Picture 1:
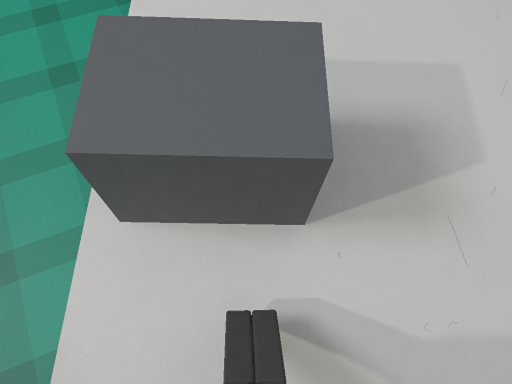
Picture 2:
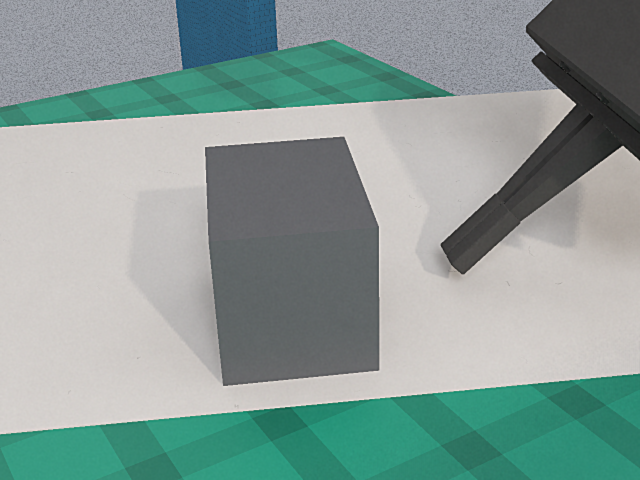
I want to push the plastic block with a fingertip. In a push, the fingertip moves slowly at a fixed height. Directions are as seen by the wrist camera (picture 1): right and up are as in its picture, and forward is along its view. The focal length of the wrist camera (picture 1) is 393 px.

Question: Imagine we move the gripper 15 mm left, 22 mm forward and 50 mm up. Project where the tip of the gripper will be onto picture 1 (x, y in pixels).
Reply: [213, 174]

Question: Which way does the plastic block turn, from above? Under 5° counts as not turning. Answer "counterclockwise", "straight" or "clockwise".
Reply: straight

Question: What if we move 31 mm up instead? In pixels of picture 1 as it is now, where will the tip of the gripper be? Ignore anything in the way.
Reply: [251, 226]

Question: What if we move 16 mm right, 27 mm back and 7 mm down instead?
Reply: [308, 375]

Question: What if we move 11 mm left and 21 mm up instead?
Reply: [219, 258]

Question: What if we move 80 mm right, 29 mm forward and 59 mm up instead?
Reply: [443, 154]

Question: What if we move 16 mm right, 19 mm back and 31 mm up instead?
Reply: [305, 234]
